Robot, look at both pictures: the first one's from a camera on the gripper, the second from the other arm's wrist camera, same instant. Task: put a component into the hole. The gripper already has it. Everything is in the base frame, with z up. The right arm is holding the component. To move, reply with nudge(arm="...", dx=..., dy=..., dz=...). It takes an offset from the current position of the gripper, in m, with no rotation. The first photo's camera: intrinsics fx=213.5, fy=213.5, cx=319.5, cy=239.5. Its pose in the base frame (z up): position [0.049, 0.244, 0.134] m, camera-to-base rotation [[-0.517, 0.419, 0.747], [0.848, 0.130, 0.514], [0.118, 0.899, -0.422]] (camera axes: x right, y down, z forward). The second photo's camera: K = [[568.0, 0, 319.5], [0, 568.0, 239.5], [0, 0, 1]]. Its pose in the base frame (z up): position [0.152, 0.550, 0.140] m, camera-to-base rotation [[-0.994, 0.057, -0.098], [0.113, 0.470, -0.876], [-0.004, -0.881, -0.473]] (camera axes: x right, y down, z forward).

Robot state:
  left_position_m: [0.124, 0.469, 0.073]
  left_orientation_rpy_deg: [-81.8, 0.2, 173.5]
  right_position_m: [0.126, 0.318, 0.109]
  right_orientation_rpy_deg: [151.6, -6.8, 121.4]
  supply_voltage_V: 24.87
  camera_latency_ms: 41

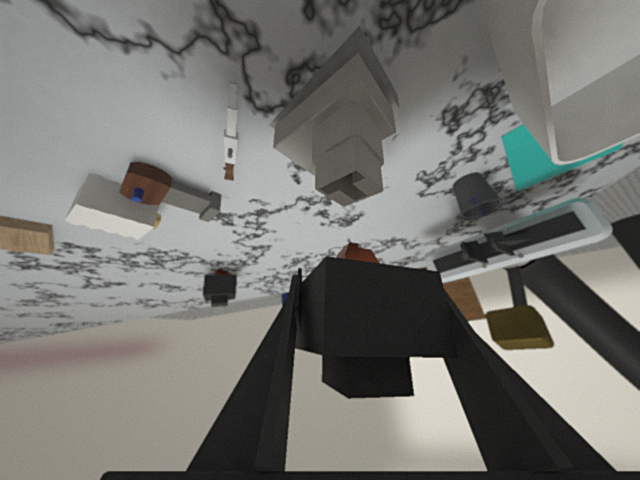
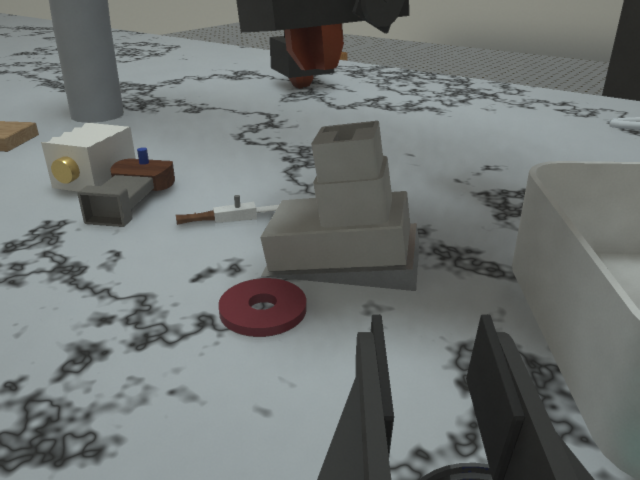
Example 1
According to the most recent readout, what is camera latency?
41 ms
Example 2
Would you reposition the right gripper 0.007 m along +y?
nudge(arm="right", dx=0.000, dy=0.007, dz=0.000)
